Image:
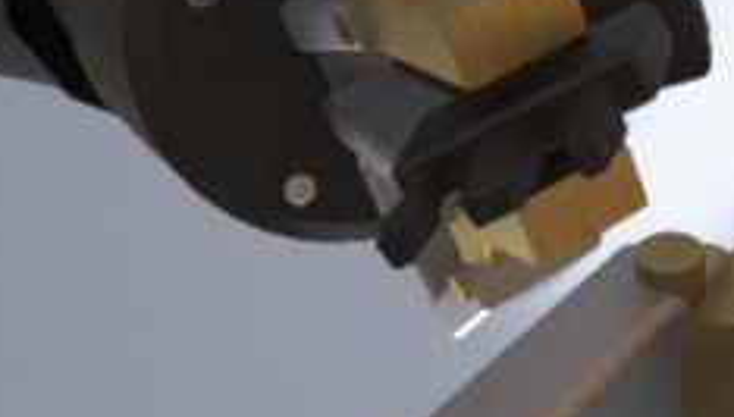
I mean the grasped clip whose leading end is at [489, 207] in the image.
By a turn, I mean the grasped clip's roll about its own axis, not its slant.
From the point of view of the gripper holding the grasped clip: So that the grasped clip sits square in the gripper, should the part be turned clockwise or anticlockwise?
Anticlockwise
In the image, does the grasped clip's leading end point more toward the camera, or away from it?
Toward
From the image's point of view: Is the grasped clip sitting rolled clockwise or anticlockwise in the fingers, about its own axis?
Anticlockwise
